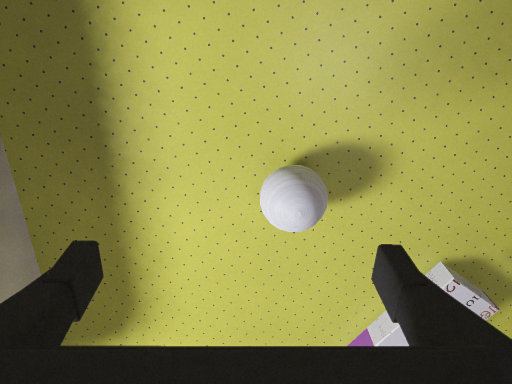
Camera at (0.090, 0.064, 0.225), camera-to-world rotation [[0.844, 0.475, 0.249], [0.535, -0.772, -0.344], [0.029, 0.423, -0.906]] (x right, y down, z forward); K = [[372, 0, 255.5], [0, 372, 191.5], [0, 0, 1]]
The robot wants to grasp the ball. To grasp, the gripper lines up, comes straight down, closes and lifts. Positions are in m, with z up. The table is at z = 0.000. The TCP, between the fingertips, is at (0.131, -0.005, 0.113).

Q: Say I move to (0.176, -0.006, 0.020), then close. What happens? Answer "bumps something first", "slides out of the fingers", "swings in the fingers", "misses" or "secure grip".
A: secure grip
